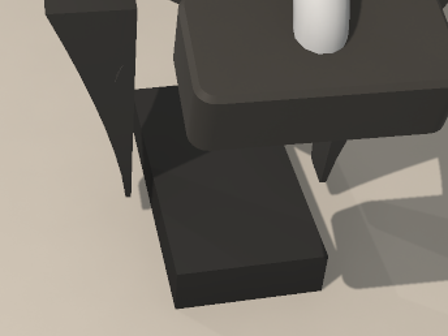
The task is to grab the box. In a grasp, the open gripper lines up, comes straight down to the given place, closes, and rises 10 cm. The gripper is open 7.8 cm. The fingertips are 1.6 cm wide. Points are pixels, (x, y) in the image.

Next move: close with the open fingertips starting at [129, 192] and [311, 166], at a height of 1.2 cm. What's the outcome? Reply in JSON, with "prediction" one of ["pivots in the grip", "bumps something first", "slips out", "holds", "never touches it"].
{"prediction": "holds"}
